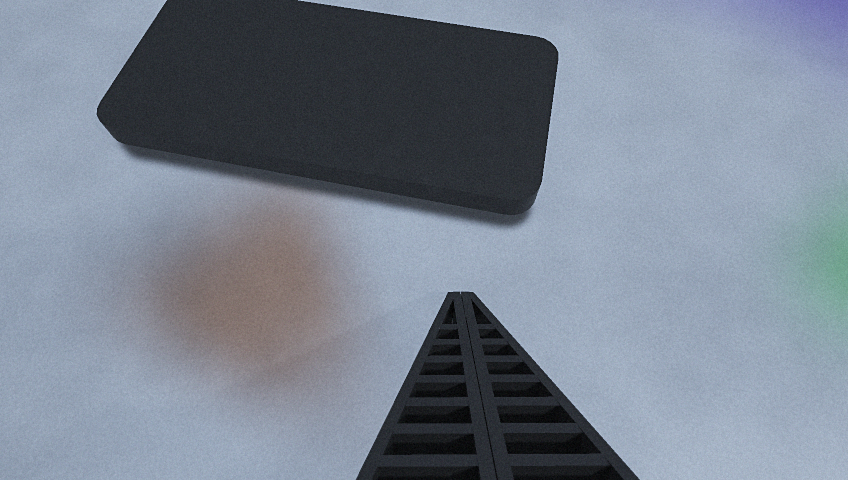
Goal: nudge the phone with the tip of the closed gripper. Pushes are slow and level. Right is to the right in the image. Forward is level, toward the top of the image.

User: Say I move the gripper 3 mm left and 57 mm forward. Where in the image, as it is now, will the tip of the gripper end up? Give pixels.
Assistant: (444, 129)

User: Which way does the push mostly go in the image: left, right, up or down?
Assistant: up

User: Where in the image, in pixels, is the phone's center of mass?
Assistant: (337, 88)

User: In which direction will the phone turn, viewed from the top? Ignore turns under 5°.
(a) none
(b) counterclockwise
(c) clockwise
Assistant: b

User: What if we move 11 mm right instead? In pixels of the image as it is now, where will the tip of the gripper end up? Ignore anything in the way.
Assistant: (500, 299)

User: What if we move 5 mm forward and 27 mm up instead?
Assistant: (467, 235)

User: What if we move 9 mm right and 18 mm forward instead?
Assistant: (489, 239)
